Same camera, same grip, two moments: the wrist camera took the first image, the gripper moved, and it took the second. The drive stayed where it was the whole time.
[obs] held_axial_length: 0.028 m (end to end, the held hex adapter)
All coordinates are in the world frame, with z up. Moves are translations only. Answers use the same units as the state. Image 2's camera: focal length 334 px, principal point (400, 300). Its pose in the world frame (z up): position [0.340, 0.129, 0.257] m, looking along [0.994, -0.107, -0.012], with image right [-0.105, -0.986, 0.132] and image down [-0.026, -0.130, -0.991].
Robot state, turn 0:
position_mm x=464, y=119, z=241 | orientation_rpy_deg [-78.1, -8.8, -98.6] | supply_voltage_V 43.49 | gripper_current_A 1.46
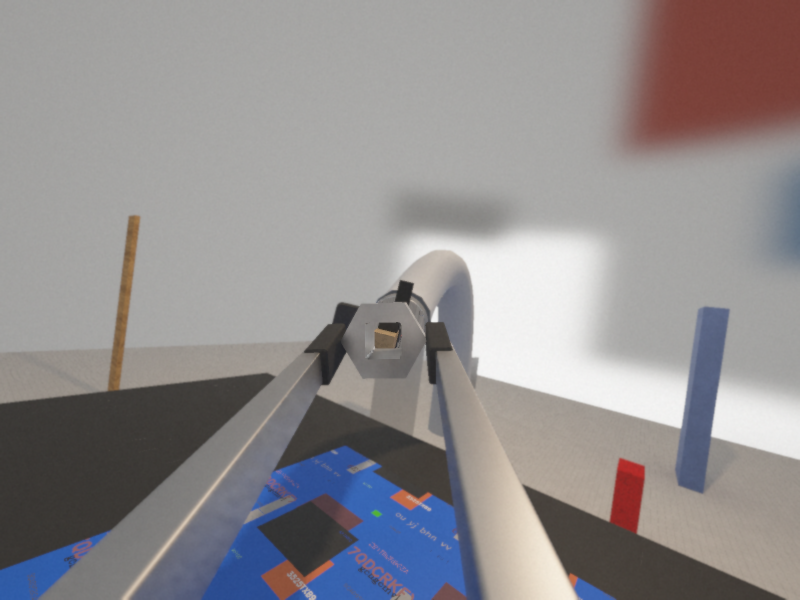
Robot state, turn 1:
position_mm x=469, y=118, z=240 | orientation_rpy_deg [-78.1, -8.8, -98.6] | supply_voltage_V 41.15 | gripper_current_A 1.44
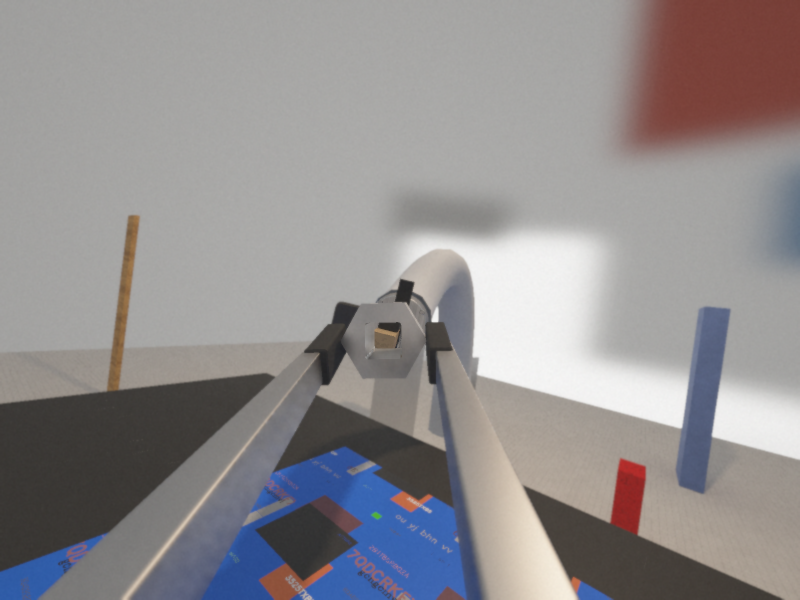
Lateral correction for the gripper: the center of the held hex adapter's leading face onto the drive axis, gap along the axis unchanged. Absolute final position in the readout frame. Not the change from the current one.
x=470, y=123, z=231
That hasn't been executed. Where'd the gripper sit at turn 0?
x=464, y=119, z=241
